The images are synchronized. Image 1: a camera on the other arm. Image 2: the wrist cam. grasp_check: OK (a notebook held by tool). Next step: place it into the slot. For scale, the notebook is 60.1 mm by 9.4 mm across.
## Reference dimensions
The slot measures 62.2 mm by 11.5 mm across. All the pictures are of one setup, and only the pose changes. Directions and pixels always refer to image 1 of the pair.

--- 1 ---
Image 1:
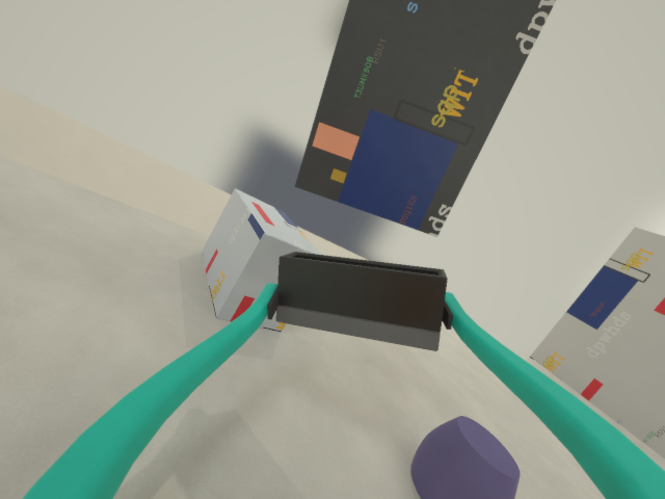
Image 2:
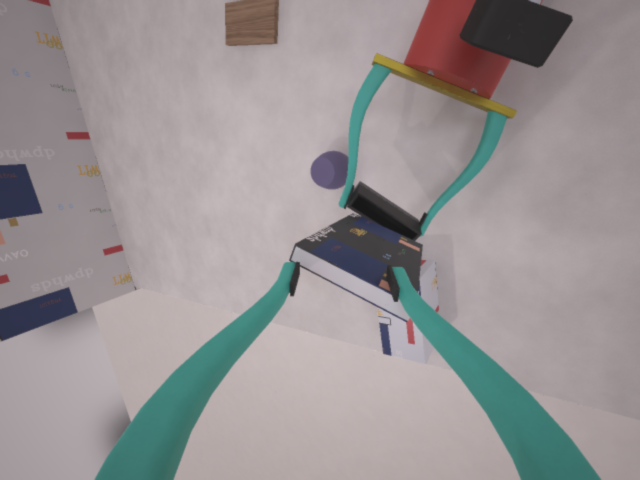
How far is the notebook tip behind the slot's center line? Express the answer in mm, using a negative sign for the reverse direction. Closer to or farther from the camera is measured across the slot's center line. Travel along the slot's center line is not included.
0.1

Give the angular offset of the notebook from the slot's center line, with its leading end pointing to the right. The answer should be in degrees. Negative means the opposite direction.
-16.0

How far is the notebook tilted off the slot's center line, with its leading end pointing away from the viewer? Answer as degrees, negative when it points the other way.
12.6

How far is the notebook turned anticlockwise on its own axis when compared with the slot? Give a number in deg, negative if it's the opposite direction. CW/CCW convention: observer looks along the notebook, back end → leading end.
14.0

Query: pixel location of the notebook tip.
(366, 209)

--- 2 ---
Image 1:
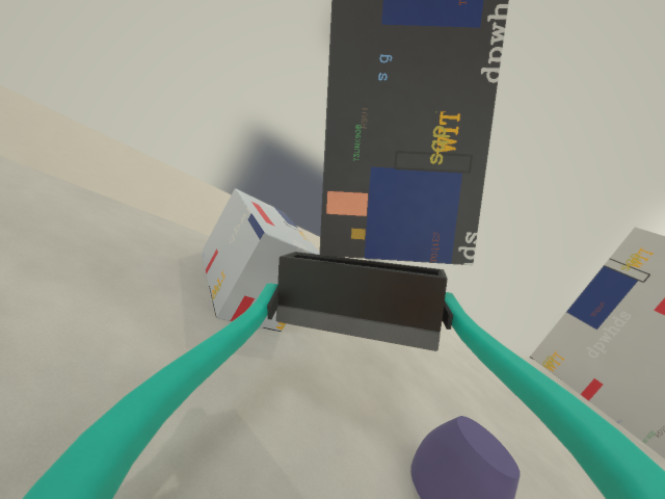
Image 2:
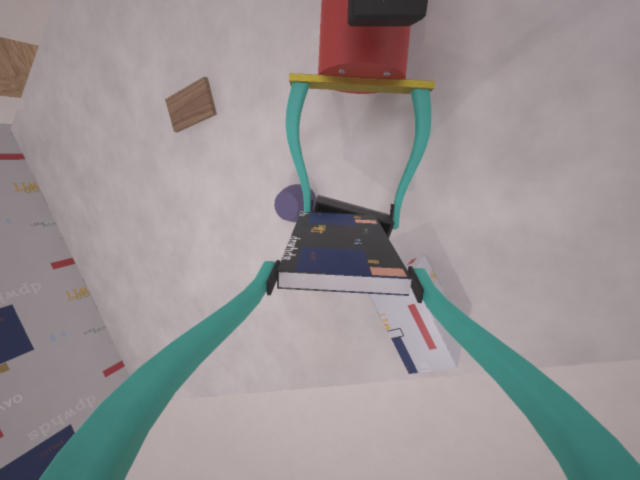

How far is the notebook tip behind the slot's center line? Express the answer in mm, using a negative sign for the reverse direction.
-1.2

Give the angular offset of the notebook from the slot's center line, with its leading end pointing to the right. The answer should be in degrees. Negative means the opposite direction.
0.9

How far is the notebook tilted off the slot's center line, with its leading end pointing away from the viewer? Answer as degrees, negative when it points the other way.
1.7

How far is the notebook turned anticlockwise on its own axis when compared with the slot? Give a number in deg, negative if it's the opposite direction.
12.5

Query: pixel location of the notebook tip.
(393, 258)

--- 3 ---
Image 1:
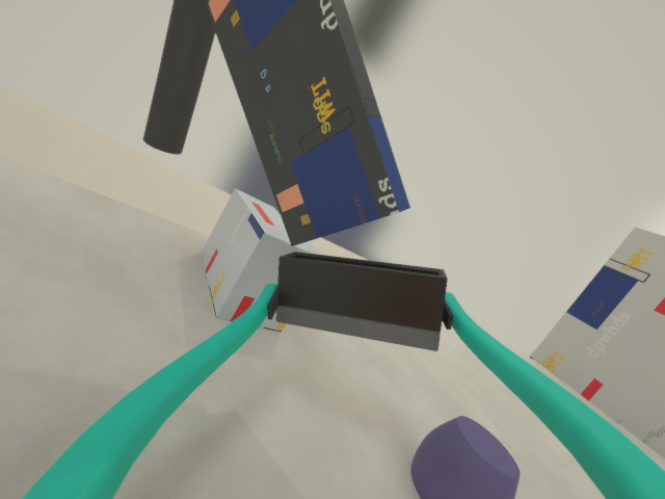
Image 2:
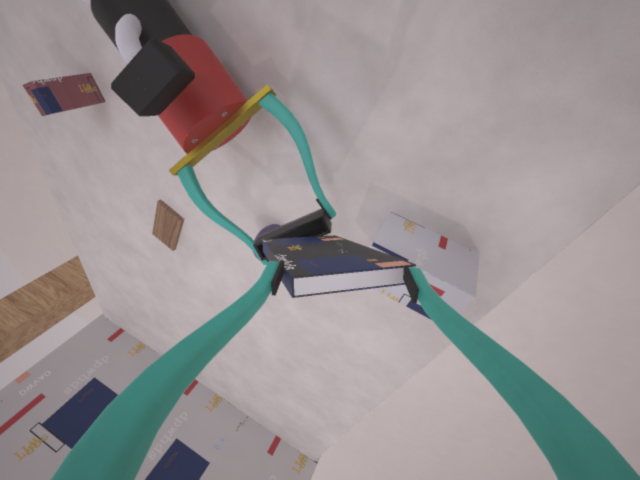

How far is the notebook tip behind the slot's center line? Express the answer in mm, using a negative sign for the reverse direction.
3.9

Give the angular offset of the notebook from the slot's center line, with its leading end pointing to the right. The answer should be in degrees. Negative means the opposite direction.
23.5

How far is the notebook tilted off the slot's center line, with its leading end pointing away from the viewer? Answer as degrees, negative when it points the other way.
-2.0

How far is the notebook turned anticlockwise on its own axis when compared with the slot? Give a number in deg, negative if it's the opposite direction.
-24.8

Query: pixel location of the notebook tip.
(343, 229)

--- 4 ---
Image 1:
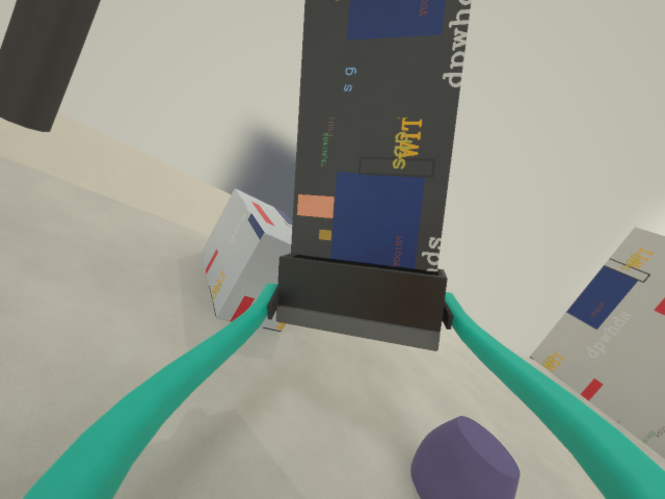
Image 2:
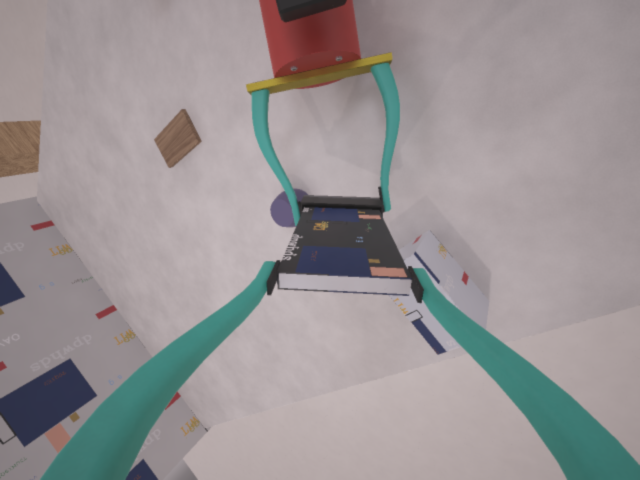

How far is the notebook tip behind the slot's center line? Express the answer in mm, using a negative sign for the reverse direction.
0.0

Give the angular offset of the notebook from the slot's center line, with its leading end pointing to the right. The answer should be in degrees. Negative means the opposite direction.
0.0

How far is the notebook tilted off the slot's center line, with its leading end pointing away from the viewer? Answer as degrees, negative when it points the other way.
0.0

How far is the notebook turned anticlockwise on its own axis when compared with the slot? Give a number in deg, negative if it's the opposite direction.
0.0

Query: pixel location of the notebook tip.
(361, 260)
